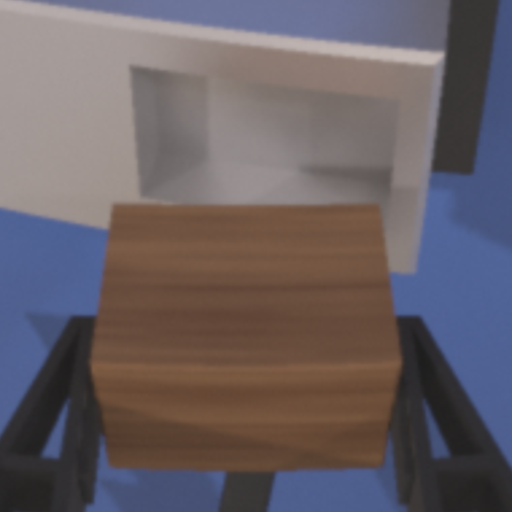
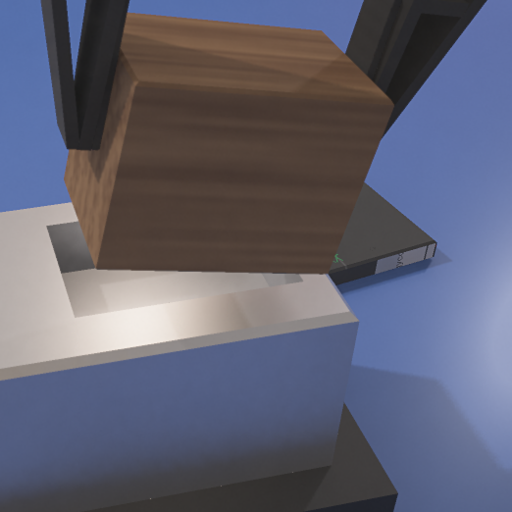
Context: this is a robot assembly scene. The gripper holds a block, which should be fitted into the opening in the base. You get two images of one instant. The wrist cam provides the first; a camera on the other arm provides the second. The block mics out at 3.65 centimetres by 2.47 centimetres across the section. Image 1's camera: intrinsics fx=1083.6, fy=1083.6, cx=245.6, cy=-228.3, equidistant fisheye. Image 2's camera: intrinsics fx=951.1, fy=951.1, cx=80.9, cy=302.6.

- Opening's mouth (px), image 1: [261, 153]
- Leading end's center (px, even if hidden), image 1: [246, 261]
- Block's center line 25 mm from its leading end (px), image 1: [246, 400]
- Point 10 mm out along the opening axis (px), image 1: [247, 199]
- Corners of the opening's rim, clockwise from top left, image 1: [129, 64], [400, 99], [385, 232], [139, 197]
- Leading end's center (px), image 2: [190, 227]
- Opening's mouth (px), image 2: [168, 252]
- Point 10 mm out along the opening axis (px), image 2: [170, 203]
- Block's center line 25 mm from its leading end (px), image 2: [232, 79]
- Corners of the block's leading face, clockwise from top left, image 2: [66, 183], [268, 192], [322, 274], [97, 269]
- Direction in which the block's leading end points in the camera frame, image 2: [-0.17, 0.79, 0.59]
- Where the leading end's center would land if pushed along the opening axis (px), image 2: [188, 289]
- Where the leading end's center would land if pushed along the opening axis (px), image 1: [262, 204]
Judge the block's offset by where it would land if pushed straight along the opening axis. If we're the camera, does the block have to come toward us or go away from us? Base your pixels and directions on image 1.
toward us
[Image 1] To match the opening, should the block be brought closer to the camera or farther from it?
Closer
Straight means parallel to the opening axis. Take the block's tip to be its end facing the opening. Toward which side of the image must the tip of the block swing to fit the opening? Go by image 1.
Right
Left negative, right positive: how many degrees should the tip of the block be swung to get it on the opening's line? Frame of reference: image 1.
12°
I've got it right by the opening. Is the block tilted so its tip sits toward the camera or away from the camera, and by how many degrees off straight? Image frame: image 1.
Tip away from the camera, 2°
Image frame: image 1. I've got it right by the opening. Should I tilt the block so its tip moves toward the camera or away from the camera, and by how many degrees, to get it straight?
Tip toward the camera, 2°
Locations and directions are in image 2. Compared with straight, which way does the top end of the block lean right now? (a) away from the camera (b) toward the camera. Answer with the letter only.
a
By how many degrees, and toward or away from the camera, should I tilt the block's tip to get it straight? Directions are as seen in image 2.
4 degrees, away from the camera.
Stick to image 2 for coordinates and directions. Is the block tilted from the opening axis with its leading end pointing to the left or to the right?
Left
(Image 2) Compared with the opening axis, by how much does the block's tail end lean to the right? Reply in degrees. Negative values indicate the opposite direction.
11
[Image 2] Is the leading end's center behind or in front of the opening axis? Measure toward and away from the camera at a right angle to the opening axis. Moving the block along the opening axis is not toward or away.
In front
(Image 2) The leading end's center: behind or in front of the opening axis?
In front
